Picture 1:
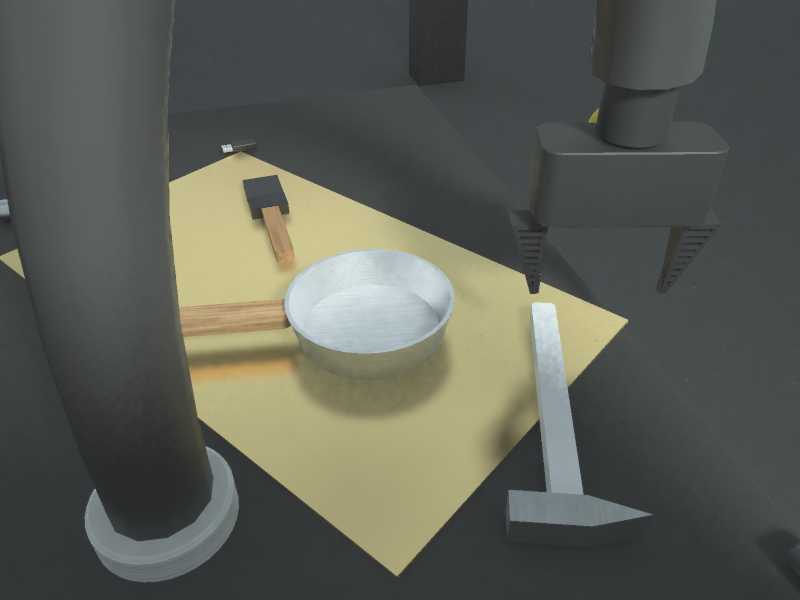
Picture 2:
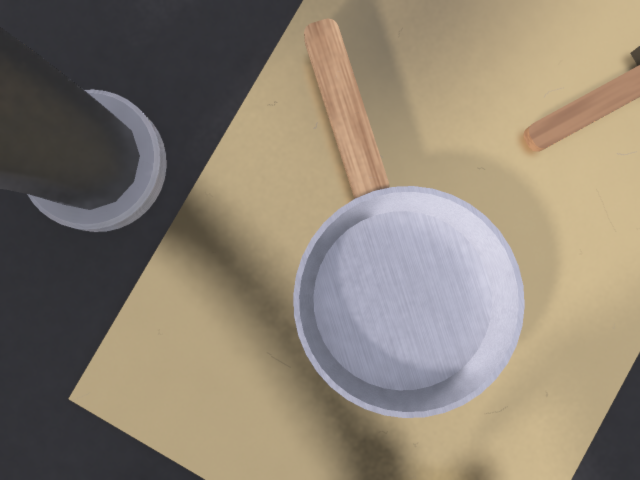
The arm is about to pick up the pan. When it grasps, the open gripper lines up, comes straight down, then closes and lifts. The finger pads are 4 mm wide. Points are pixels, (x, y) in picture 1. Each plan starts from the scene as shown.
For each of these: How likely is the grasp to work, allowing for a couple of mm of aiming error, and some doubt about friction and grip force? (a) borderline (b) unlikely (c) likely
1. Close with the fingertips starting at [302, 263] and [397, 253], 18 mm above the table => b
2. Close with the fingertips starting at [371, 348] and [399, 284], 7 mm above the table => b
